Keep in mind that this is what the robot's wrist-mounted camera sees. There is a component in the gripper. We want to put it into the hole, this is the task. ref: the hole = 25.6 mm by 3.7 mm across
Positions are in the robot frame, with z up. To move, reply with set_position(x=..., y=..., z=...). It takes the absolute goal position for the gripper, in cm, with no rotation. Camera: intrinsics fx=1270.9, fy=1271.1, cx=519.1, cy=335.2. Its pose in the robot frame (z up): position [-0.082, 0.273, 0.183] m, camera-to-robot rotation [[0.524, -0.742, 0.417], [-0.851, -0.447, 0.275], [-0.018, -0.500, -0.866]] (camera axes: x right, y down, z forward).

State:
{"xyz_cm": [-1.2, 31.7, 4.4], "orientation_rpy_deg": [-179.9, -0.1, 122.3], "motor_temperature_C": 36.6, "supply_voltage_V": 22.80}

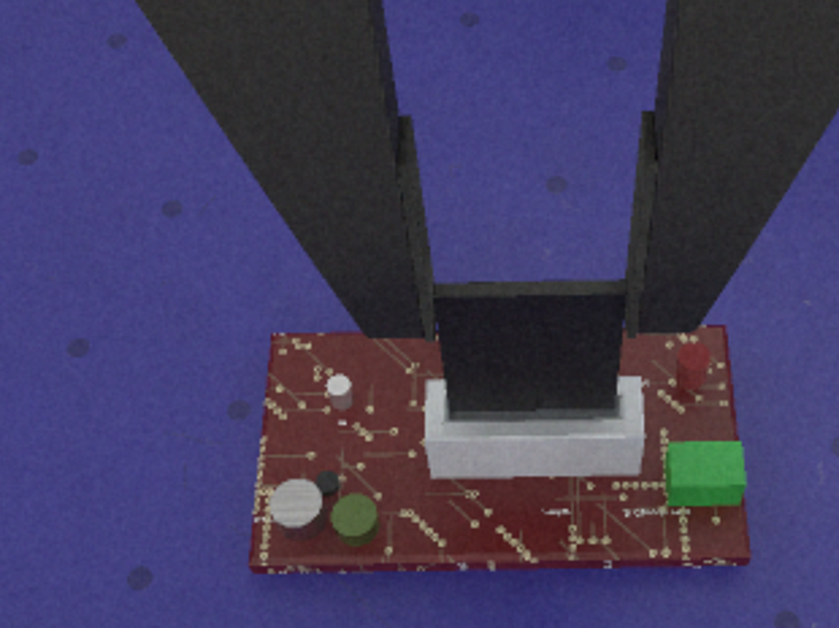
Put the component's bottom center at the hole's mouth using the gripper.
set_position(x=-1.1, y=31.7, z=4.2)
